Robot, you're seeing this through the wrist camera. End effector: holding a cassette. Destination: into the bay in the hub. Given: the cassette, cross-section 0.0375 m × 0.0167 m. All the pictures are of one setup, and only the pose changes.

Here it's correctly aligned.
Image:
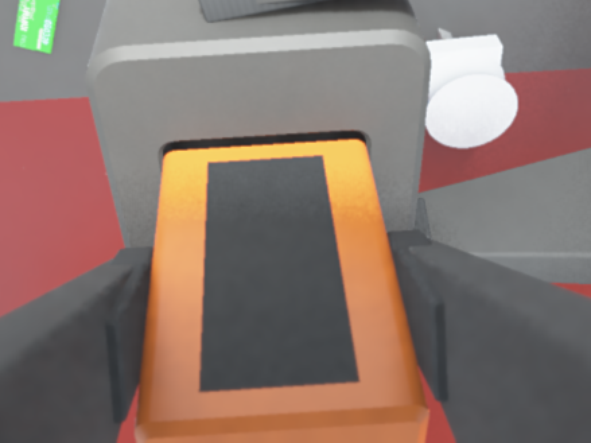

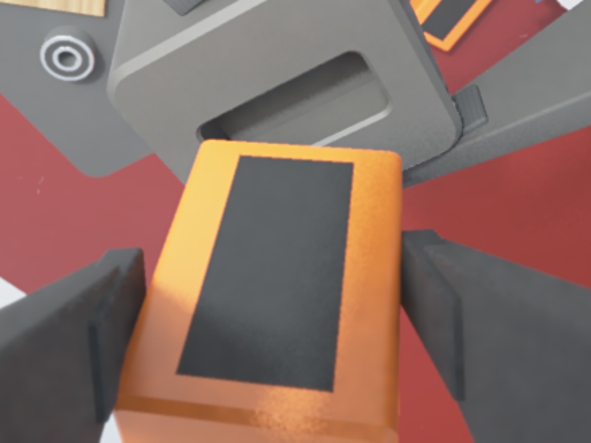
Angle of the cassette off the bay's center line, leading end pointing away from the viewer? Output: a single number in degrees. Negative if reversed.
+1.9

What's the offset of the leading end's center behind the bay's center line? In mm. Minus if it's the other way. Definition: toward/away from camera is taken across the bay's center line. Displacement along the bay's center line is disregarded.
0.0

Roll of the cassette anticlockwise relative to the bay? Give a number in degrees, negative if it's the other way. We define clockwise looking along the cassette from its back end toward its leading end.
-27.5
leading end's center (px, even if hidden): (300, 175)

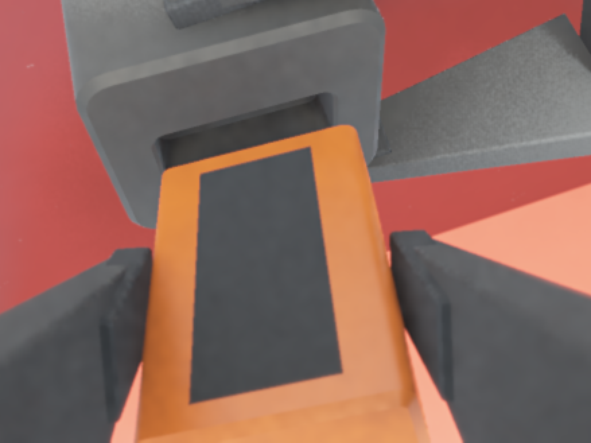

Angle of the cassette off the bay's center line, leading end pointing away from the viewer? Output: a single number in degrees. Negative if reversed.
+16.7

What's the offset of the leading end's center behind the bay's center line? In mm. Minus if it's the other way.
-8.3

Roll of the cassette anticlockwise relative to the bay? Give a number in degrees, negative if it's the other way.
+9.1
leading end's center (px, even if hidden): (266, 174)

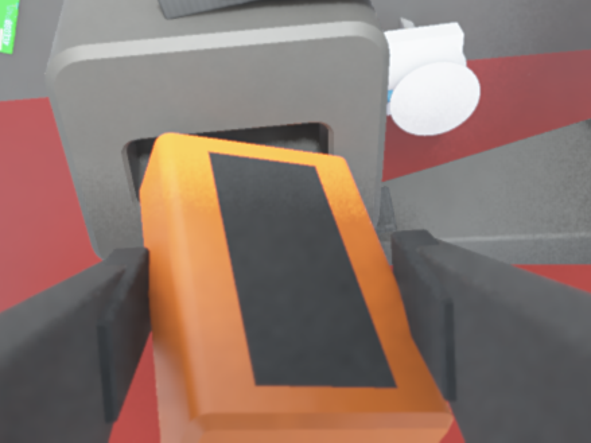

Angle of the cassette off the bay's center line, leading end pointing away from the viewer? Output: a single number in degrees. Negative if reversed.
-1.2

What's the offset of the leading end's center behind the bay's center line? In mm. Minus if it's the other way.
0.0

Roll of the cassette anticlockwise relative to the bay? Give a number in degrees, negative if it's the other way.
-21.8
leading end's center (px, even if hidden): (243, 173)
